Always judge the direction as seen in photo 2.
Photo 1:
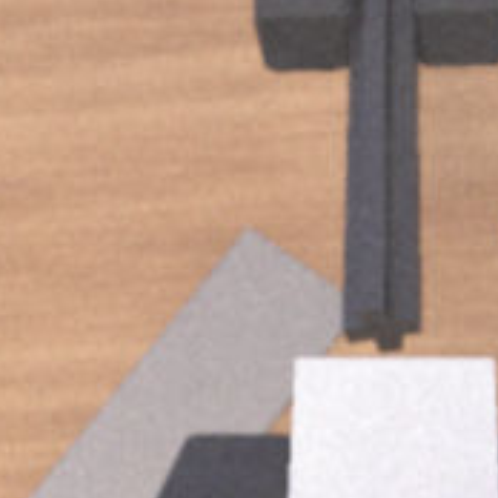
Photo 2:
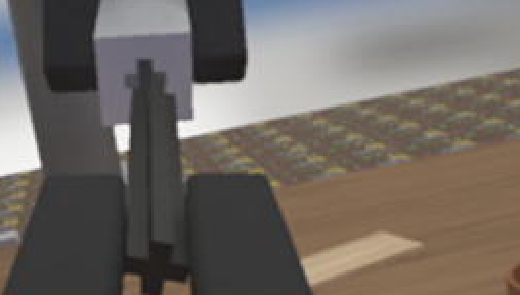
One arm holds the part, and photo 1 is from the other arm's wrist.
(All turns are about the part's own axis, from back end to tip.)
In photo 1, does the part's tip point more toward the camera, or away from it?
toward
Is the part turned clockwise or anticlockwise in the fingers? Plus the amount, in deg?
12.3° clockwise
